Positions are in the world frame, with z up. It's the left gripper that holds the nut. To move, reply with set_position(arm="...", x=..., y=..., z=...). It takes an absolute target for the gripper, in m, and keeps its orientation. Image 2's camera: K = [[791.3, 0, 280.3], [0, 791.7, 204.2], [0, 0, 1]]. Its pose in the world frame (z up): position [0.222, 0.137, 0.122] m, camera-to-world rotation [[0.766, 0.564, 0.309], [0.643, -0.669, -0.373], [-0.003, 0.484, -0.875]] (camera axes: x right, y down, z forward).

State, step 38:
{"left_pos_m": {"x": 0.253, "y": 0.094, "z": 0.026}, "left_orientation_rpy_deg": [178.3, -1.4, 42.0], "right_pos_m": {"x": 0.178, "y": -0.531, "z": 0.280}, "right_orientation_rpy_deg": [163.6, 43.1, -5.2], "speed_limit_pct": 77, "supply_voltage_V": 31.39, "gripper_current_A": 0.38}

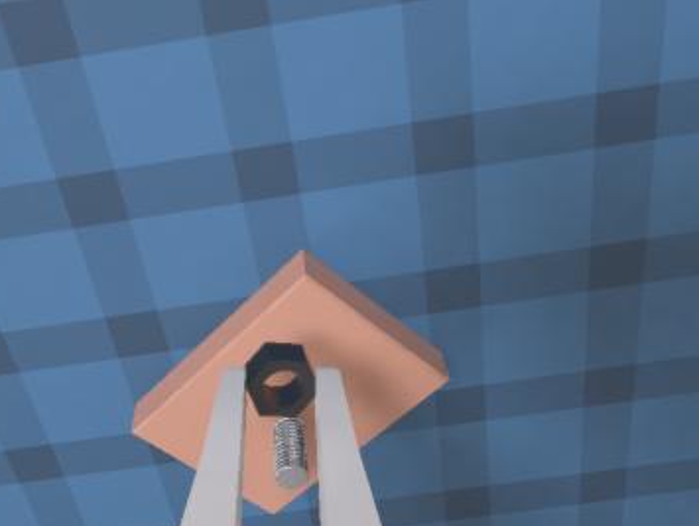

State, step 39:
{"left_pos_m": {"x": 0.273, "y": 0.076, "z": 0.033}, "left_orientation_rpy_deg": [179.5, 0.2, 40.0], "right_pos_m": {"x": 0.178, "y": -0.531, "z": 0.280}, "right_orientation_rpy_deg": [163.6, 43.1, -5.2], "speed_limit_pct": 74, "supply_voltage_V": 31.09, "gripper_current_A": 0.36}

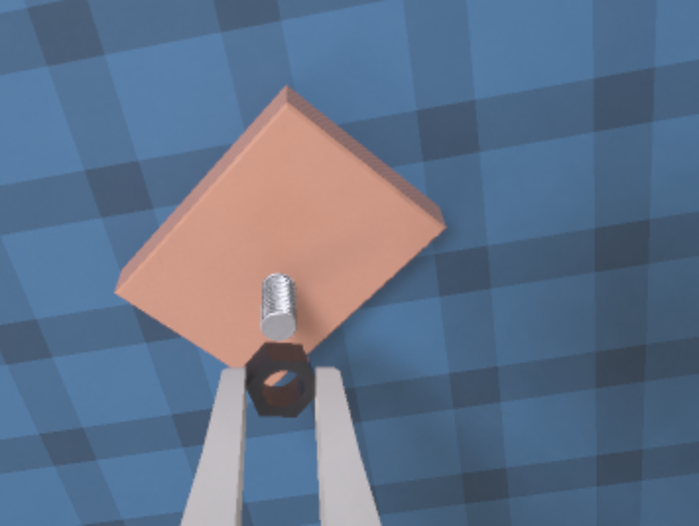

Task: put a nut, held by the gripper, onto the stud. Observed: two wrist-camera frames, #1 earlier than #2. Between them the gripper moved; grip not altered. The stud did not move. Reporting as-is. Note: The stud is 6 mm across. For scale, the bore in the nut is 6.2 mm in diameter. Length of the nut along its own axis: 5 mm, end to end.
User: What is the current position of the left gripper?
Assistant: {"x": 0.273, "y": 0.076, "z": 0.033}
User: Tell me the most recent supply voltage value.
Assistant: 31.09 V
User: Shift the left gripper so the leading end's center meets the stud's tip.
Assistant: set_position(arm="left", x=0.273, y=0.076, z=0.023)
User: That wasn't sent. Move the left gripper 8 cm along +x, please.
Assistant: set_position(arm="left", x=0.353, y=0.076, z=0.033)
